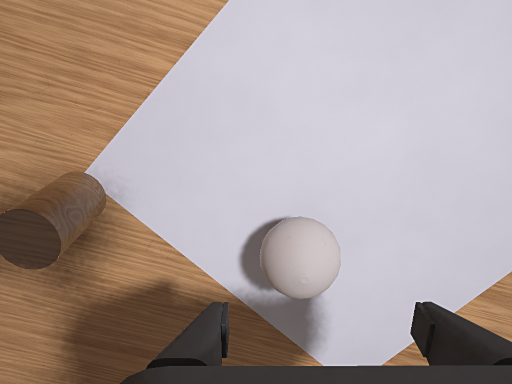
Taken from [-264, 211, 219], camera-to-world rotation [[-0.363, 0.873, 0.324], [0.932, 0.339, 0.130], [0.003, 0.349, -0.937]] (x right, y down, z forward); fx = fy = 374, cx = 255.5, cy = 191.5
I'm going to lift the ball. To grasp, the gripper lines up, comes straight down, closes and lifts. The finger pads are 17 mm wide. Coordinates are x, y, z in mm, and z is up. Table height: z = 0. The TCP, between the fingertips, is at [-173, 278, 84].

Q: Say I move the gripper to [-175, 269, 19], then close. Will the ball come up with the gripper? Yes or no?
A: Yes

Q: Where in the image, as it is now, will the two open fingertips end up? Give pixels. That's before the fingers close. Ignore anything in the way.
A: [223, 237] and [358, 237]
